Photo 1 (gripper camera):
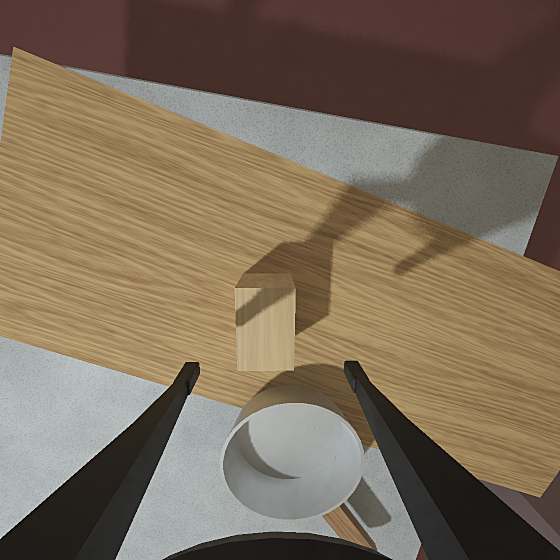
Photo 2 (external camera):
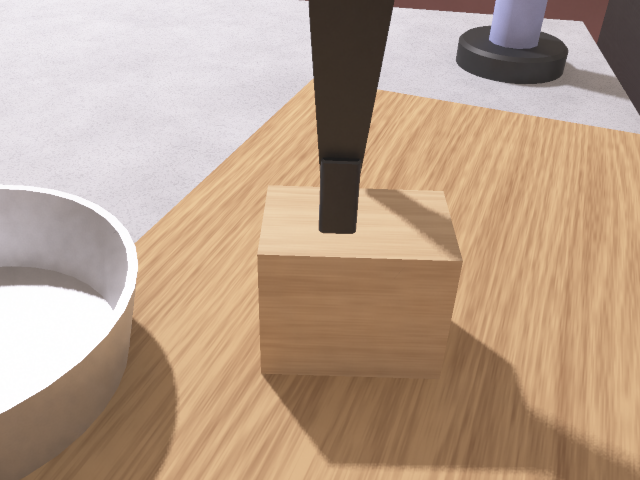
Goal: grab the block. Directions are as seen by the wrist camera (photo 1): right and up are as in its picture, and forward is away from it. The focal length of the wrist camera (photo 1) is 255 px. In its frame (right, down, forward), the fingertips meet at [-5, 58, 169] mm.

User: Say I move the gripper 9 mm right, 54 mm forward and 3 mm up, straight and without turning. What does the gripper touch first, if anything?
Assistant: Nothing

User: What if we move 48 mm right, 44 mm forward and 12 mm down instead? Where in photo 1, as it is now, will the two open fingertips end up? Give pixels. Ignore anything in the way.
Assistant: [274, 364] and [387, 362]

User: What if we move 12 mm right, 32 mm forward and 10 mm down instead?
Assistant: [227, 366] and [348, 365]

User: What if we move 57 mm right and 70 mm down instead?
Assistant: [287, 474] and [429, 471]

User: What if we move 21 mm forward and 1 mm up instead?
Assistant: [209, 356] and [336, 355]

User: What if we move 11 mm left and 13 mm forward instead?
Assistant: [190, 361] and [324, 360]

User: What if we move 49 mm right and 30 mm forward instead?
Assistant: [275, 354] and [396, 353]

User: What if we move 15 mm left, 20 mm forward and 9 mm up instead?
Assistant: [188, 345] and [317, 344]
